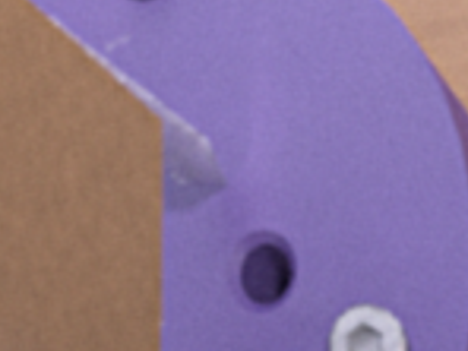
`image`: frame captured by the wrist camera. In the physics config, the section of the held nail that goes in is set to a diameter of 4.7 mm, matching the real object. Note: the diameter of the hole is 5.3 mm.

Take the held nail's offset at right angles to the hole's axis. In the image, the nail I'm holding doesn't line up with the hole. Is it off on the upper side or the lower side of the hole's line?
upper

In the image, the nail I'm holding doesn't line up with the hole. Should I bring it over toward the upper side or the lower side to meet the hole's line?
lower
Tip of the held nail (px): (224,184)
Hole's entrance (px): (261,270)
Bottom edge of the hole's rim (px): (264,301)
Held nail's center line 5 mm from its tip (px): (200,166)
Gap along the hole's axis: 0 mm
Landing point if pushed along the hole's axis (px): (224,184)
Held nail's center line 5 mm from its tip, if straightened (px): (203,165)
